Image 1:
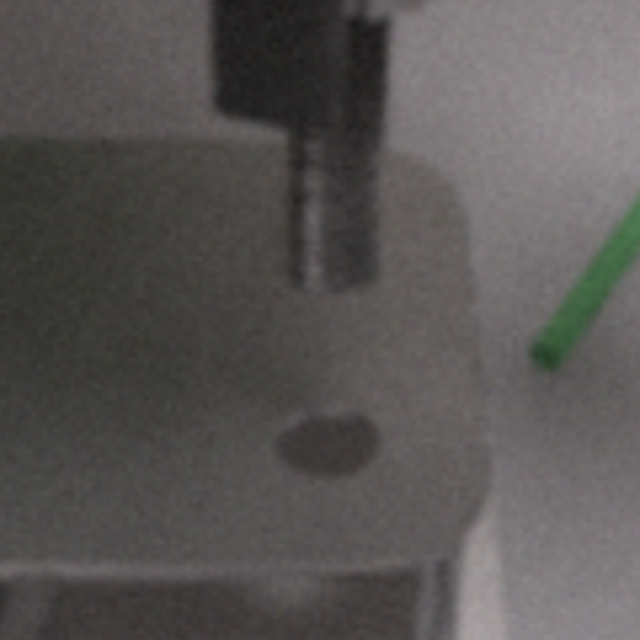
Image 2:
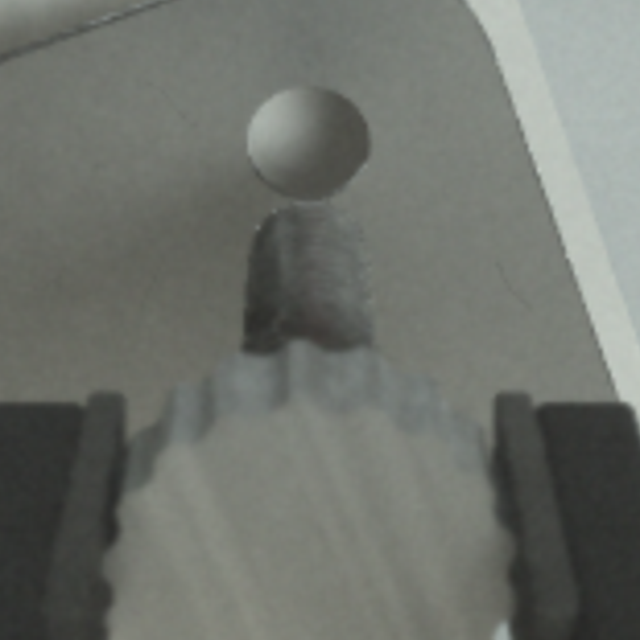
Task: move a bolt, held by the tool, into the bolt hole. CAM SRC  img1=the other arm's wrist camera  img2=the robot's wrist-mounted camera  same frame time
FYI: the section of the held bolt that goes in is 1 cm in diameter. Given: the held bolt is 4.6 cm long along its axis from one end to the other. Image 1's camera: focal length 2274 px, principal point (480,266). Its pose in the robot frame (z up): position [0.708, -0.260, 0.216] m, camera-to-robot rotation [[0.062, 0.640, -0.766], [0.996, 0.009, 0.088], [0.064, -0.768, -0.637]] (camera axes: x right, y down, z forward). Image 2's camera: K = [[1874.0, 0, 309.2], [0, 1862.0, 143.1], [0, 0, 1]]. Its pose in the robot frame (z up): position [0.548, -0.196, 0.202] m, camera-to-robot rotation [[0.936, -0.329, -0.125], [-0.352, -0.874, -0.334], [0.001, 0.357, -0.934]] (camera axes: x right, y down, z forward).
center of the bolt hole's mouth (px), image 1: (328,441)
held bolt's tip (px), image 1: (333,270)
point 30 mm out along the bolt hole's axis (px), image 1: (334,230)
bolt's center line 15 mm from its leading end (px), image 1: (336,155)
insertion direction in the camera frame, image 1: [-0.06, 0.77, 0.64]
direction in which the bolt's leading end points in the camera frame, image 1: [-0.06, 0.77, 0.64]
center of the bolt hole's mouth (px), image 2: (308,144)
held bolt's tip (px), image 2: (309,254)
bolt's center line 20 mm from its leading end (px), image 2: (309,370)
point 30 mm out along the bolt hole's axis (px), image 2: (308,281)
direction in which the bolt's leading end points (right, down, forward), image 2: [0.00, -0.36, 0.93]
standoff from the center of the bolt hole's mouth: 24.8 mm
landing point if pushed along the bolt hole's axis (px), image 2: (309,144)
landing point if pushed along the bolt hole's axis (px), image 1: (327,441)
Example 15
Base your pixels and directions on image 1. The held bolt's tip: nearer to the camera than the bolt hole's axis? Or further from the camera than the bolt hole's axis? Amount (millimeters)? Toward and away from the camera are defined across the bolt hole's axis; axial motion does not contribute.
0.0 mm
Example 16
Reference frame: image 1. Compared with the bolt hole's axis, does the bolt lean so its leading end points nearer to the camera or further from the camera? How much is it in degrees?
0.1° further
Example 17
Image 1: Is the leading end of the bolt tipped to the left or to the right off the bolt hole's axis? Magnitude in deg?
0.0°
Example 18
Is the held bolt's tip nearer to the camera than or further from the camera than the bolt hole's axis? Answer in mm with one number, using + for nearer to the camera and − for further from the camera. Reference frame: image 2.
0.0
